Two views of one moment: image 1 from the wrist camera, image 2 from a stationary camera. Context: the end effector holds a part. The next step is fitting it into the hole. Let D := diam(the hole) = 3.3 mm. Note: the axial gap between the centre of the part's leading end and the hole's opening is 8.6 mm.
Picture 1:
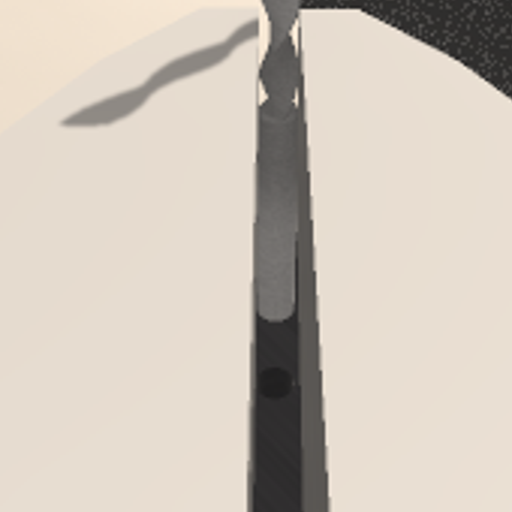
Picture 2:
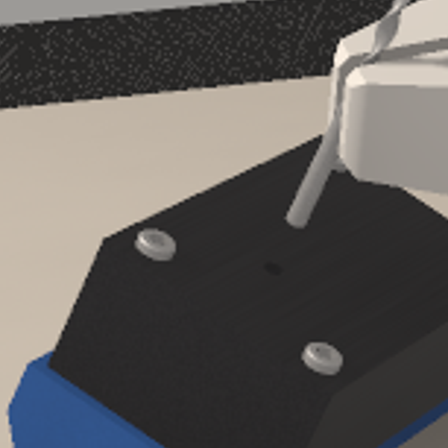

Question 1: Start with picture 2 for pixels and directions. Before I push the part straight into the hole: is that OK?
Yes. It's lined up and straight, so guide it straight in.
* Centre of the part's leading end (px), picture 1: (275, 309)
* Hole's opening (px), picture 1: (274, 383)
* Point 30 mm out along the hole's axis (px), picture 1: (278, 109)
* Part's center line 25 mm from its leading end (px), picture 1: (278, 70)
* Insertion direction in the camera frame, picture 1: [-0.02, 0.84, 0.54]
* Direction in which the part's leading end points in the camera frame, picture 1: [-0.02, 0.84, 0.54]
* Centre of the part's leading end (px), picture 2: (295, 222)
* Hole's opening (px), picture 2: (273, 268)
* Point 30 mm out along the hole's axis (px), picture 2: (351, 105)
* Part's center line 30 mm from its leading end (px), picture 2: (373, 57)
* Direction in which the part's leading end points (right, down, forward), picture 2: [-0.46, 0.79, 0.40]
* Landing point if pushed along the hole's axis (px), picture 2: (273, 268)
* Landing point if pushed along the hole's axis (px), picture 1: (274, 382)
